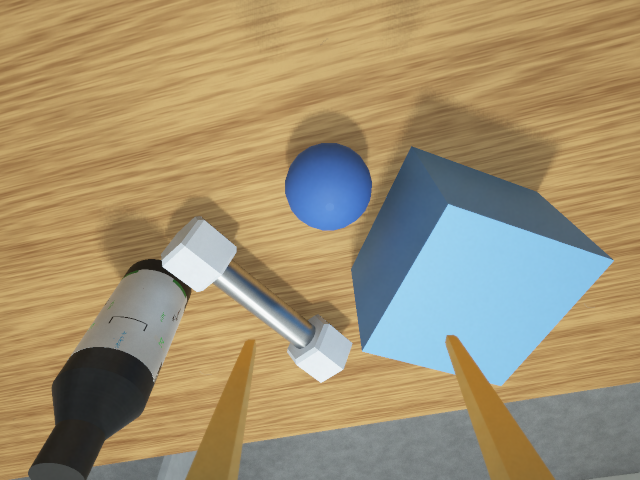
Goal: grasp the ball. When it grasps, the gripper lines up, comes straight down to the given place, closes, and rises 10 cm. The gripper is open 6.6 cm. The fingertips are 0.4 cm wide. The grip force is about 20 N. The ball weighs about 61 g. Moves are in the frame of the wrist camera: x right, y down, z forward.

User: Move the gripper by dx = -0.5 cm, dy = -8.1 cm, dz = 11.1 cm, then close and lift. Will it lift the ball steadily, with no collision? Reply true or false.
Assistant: false

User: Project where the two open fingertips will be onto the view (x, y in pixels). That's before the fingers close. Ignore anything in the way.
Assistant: (276, 167) and (381, 164)

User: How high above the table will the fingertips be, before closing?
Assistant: 3.9 cm
